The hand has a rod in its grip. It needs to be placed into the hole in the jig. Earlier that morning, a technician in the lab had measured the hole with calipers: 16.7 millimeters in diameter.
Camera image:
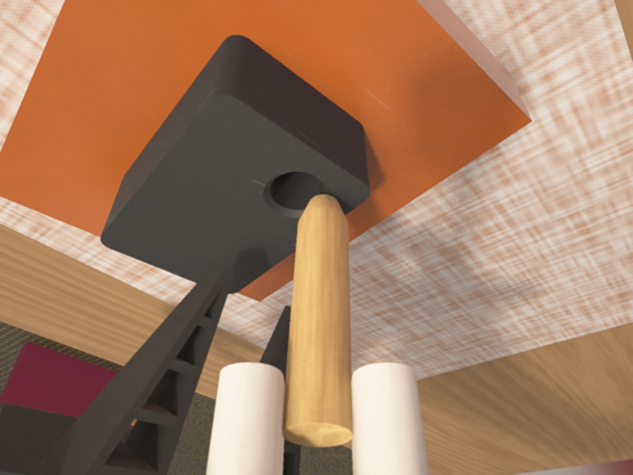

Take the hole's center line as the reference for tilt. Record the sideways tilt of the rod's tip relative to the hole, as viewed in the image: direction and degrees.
Right, 2°
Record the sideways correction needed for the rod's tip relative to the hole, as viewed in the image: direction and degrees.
Left, 2°
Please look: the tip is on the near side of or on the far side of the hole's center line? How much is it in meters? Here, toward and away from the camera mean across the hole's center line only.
0.0017 m to the far side
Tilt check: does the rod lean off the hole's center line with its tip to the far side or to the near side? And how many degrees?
3 deg to the far side
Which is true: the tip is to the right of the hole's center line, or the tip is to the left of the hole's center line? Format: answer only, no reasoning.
Right
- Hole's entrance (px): (297, 195)
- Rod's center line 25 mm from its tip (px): (321, 272)
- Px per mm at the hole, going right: 3.4
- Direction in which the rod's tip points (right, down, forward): [0.03, -0.74, 0.67]
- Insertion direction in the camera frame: [0.00, -0.78, 0.63]
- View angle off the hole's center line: 47 deg
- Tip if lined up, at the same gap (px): (297, 201)
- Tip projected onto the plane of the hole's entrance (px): (323, 200)
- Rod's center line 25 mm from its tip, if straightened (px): (324, 275)
